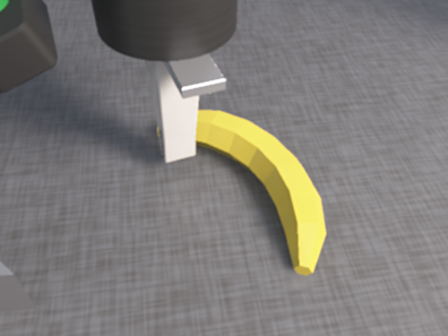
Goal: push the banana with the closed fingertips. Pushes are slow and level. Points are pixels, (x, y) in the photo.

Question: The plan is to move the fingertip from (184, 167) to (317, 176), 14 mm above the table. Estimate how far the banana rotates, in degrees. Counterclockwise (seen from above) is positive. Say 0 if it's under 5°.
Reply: 19
